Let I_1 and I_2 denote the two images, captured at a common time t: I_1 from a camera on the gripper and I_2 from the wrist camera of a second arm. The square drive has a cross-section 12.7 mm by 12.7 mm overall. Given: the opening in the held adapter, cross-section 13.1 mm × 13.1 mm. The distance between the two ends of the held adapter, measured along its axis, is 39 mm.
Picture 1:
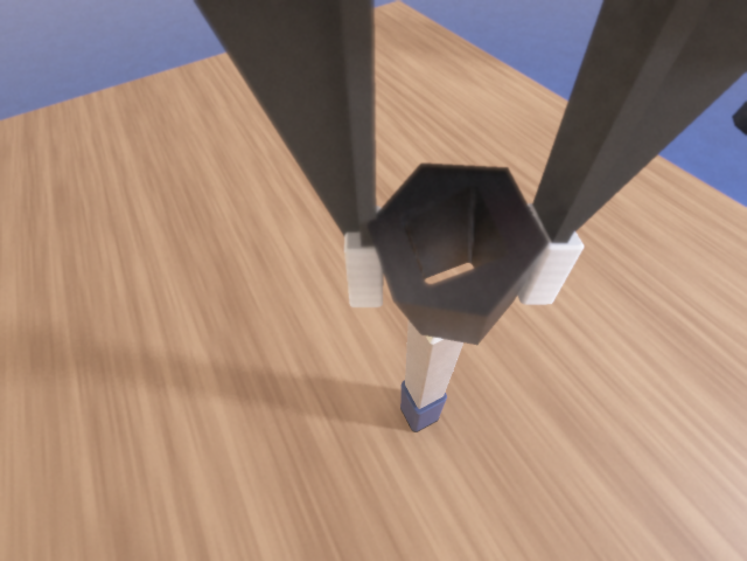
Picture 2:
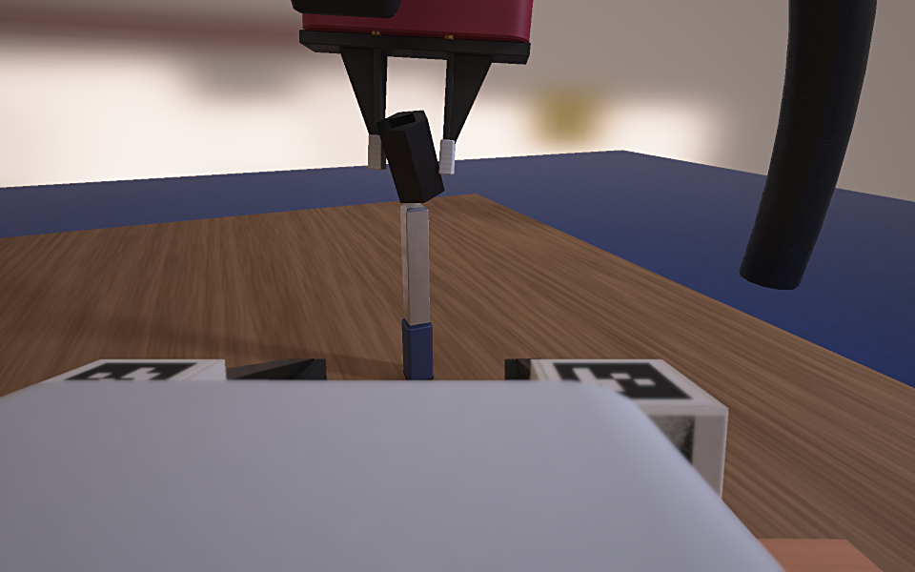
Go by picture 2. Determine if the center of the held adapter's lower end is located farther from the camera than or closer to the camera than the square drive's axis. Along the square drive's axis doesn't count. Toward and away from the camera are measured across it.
Farther
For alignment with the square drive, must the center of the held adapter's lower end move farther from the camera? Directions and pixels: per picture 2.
No
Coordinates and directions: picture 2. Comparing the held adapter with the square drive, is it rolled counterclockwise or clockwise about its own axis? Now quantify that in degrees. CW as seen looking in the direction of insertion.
11 deg clockwise
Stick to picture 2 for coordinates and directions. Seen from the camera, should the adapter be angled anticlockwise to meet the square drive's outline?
Yes
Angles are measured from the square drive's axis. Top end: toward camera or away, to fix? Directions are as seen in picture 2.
away
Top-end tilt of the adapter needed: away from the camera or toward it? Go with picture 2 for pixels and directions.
The top end needs tilting 15° away from the camera.
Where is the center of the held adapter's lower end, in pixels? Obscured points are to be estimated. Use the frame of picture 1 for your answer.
(456, 293)
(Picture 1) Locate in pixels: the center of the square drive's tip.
(439, 312)
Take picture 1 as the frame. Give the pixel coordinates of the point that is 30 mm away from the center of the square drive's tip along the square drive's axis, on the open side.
(454, 242)
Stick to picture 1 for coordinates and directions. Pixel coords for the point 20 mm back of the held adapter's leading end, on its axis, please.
(454, 269)
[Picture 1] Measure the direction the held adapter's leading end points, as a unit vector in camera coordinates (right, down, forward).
[0.22, 0.28, 0.93]
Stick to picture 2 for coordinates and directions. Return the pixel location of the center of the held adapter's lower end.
(420, 191)
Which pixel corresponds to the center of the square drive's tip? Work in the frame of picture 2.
(414, 205)
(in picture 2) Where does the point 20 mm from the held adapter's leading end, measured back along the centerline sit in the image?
(411, 156)
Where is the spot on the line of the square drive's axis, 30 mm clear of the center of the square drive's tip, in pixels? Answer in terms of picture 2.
(412, 147)
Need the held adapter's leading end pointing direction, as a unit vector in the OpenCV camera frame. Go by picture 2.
[0.19, 0.76, 0.62]
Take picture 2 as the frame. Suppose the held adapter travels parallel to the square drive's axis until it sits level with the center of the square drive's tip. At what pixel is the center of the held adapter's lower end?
(421, 205)
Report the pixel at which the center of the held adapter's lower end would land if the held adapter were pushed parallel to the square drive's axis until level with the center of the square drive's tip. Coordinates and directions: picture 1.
(452, 307)
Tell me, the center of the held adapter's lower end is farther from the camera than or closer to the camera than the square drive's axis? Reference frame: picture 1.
Farther
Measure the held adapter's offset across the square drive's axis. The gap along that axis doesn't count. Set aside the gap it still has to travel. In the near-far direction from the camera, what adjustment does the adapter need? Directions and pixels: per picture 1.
Move it nearer the camera.
